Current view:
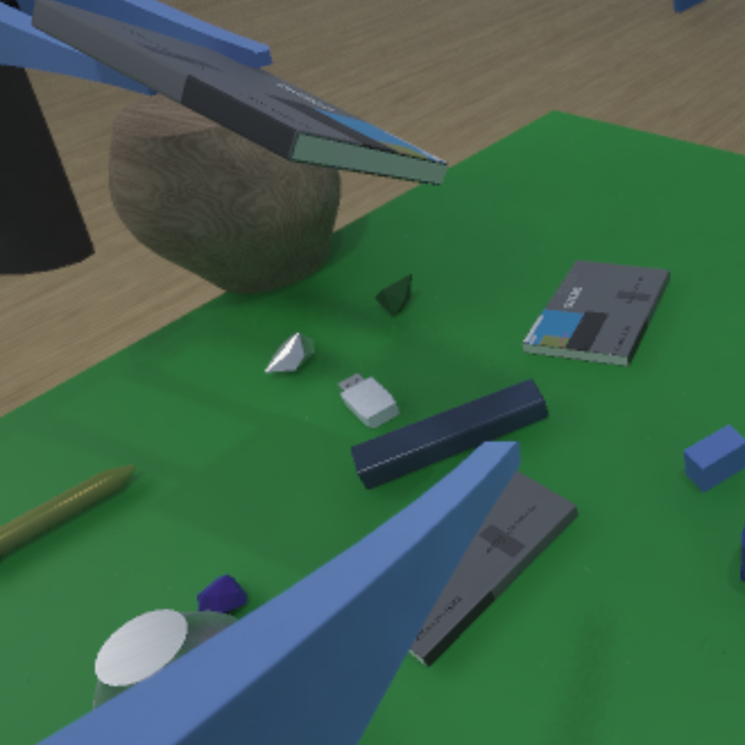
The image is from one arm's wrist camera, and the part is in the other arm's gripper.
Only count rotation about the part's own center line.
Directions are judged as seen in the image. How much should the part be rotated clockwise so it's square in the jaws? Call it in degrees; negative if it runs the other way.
-27
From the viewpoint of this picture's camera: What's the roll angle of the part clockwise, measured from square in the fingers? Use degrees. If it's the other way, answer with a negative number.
27
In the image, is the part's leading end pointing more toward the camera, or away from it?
toward
